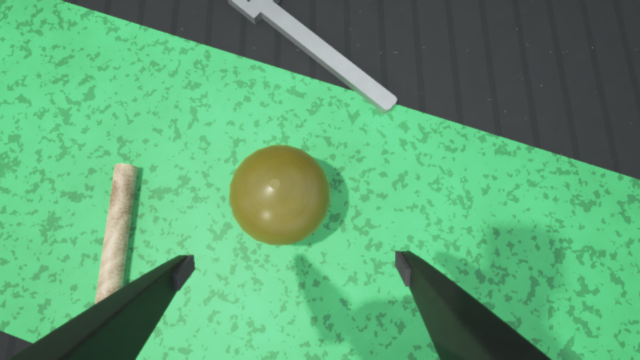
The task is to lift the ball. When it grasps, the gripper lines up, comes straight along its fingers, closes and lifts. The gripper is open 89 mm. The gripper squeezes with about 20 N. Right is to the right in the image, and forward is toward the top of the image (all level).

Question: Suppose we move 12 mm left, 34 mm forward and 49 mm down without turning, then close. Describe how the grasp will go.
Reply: The fingers miss it, and close on air.
